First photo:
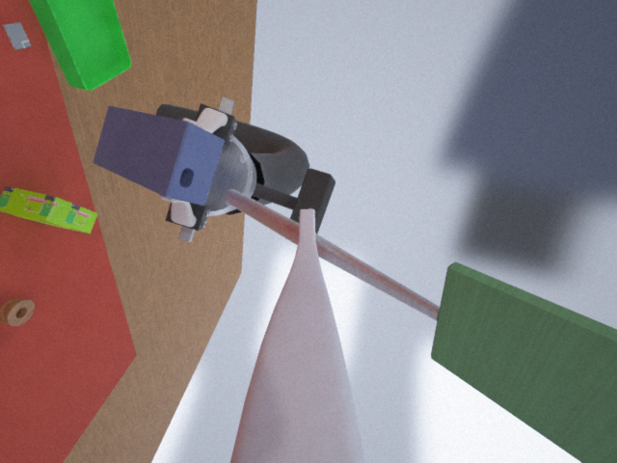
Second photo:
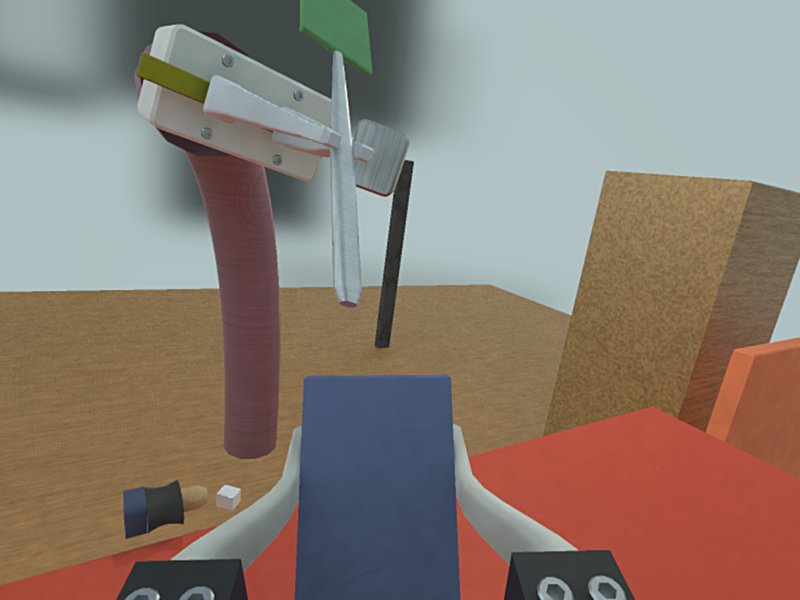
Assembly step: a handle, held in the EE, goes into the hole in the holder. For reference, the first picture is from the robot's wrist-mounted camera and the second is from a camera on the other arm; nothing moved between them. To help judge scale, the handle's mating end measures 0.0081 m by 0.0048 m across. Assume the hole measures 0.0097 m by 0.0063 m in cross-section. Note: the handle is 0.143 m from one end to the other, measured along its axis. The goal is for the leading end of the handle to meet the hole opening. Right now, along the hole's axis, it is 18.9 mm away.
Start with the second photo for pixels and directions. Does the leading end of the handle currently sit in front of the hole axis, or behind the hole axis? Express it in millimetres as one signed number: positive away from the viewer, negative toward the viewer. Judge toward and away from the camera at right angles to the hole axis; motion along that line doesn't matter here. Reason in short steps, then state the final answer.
The second photo: leading end at (348, 304), hole at (353, 381)
The first photo: leading end at (228, 194), hole at (186, 178)
Let g be the gap along the axis, d the offset away from the second photo's camera, and s the offset to the right in the second photo
s ≈ -1.7 mm
In the second photo it looks 19.9 mm out along the axis: 0.99 g - 0.11 d = 19.9
In the first photo it looks 19.2 mm out along the axis: 0.56 g - 0.82 d - 0.1 s = 19.2
Solving: g = 19.0 mm, d = -10.3 mm
Final answer: -10.3
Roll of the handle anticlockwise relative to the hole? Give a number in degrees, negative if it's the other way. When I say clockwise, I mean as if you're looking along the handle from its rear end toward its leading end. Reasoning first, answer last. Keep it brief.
Across its leading end, its midline runs from (340, 302) to (355, 306)
Matched to the hole, that would run from (339, 304) to (357, 303)
So it's rolled about 39° anticlockwise
Final answer: 39
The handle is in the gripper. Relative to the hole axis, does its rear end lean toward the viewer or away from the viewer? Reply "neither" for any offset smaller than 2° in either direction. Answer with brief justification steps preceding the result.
Leading end at (348, 304)
50 mm back along its center line: (342, 162)
If it were straight, that would be at (351, 138)
The difference has a component of 20.9 px away from the viewer
At about 1.93 px/mm, that's 20.9 / 1.93 = 10.8 mm
Its rear end leans asin(10.8 / 50) = 12° that way, so its leading end points toward the viewer
Final answer: away
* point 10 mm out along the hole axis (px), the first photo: (199, 182)
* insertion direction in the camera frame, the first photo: [-0.80, -0.32, 0.51]
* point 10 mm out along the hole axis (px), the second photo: (354, 345)
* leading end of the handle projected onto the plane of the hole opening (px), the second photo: (347, 377)
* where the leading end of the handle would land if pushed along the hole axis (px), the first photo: (203, 185)
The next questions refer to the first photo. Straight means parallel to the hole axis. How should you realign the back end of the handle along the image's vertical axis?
Tilt it up
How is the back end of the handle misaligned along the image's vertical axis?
Tilted down
